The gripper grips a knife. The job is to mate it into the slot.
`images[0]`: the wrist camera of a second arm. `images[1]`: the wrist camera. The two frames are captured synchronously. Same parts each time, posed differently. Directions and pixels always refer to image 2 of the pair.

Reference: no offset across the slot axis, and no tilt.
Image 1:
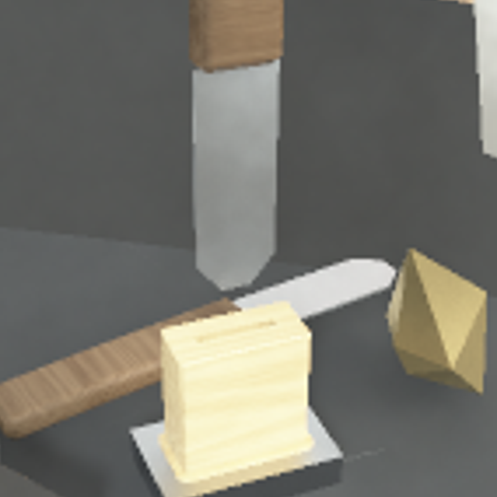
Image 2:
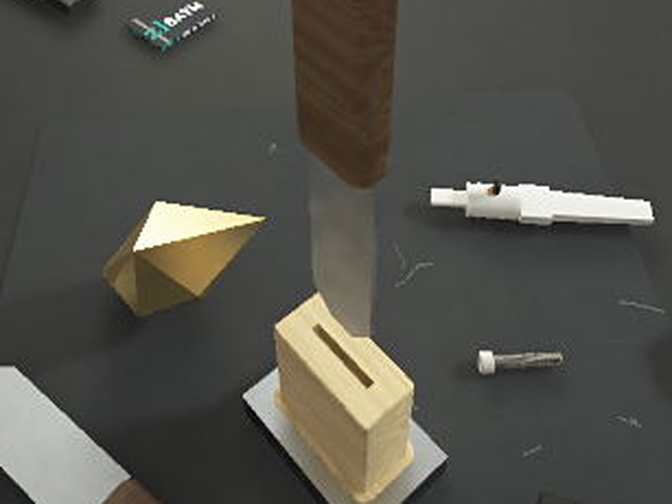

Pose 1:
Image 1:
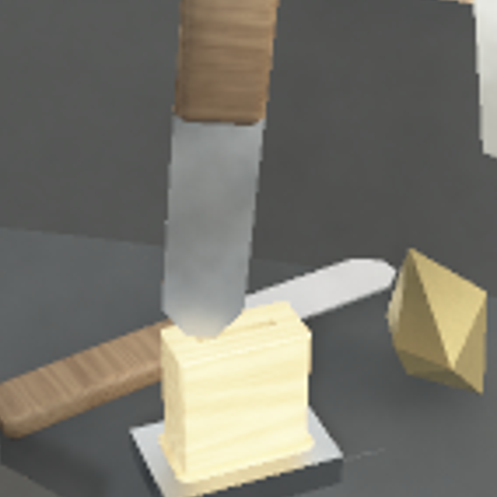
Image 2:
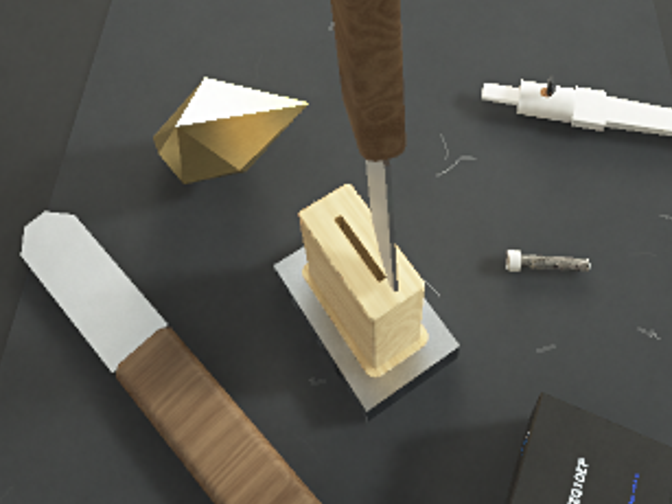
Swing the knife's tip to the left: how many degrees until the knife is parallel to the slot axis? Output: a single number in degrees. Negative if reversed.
+1.9
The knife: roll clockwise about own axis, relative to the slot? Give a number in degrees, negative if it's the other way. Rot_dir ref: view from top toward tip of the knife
+19.1
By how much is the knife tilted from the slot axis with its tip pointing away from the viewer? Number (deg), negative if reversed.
-4.4
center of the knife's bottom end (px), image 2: [386, 271]
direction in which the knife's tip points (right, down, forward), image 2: [0.08, 0.69, 0.72]

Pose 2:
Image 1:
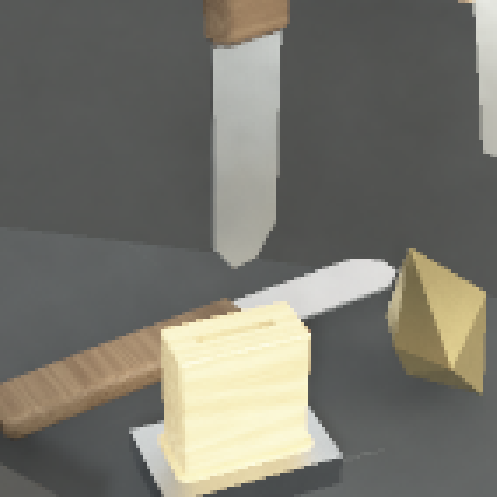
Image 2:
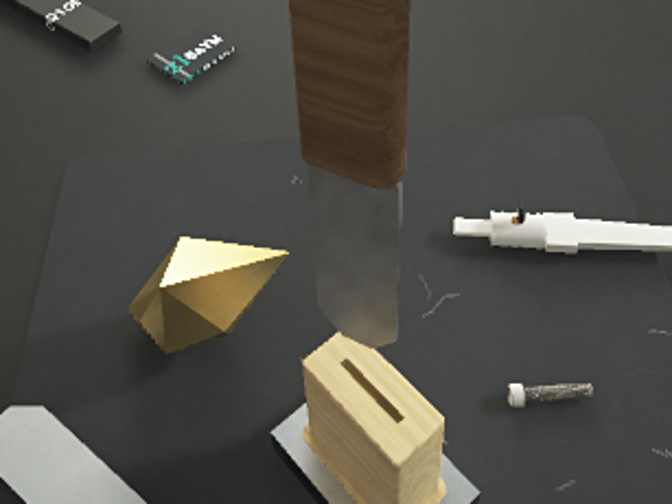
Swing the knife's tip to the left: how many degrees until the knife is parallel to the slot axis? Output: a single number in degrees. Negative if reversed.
0.0
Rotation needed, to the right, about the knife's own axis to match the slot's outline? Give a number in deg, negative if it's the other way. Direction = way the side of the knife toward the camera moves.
-21.1
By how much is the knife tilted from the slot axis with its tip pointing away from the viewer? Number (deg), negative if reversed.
0.0
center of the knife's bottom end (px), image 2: [358, 341]
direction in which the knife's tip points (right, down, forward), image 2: [0.03, 0.78, 0.62]
